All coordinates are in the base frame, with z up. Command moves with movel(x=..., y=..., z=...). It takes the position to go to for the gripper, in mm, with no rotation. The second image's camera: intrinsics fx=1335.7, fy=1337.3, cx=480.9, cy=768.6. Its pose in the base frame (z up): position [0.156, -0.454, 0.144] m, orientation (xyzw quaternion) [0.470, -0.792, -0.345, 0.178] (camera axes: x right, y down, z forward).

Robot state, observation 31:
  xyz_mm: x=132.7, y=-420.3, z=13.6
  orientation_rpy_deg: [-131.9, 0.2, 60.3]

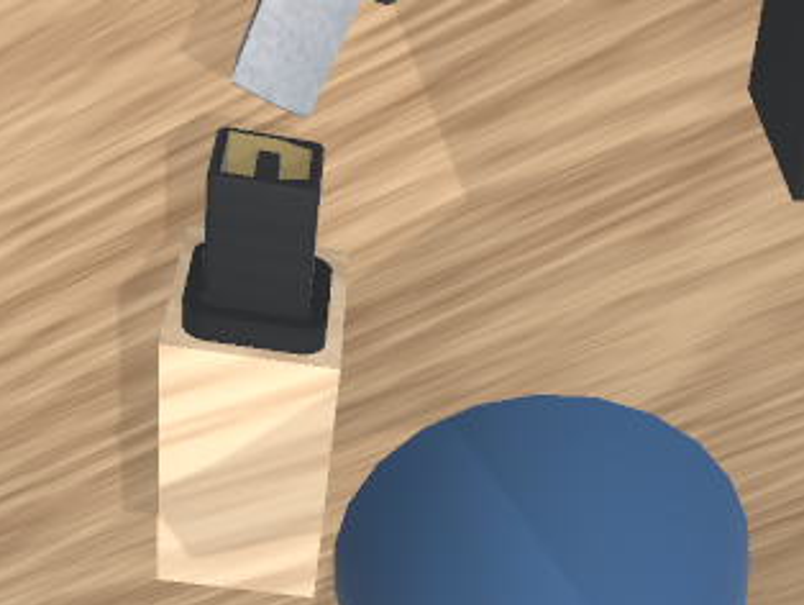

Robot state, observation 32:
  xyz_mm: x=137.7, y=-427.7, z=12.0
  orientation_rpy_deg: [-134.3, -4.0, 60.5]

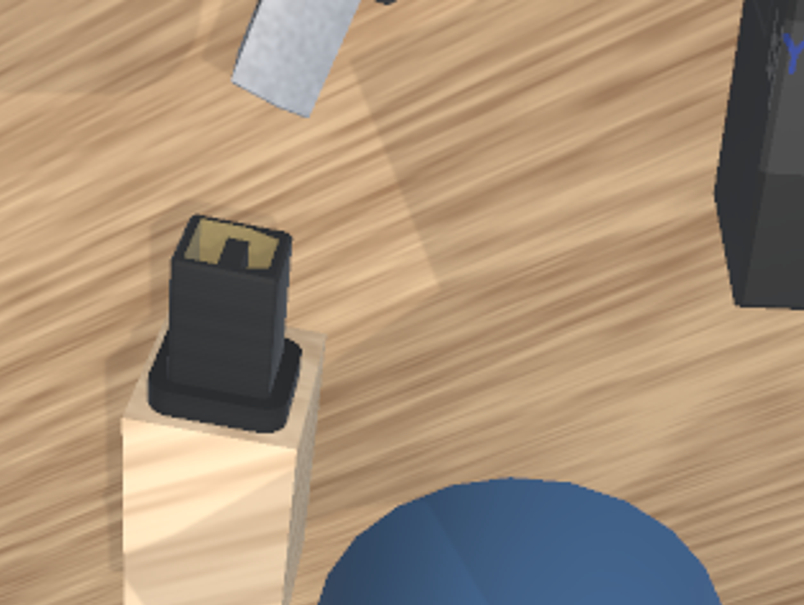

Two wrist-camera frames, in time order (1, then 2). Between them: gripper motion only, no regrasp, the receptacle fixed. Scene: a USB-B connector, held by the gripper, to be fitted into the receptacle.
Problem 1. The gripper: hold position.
movel(x=137.7, y=-427.7, z=12.0)
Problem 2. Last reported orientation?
[-134.3, -4.0, 60.5]
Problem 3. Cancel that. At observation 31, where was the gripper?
x=132.7, y=-420.3, z=13.6
